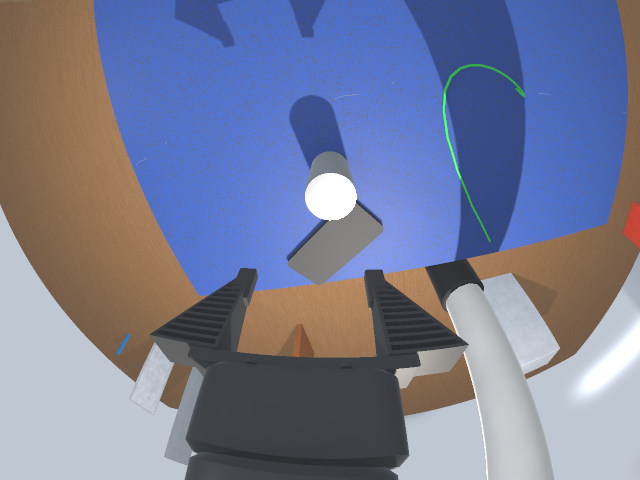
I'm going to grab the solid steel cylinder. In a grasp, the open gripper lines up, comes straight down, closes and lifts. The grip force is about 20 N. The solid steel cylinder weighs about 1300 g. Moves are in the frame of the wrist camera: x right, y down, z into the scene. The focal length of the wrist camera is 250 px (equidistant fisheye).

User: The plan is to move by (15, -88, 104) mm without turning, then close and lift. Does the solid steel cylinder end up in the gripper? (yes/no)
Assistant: no
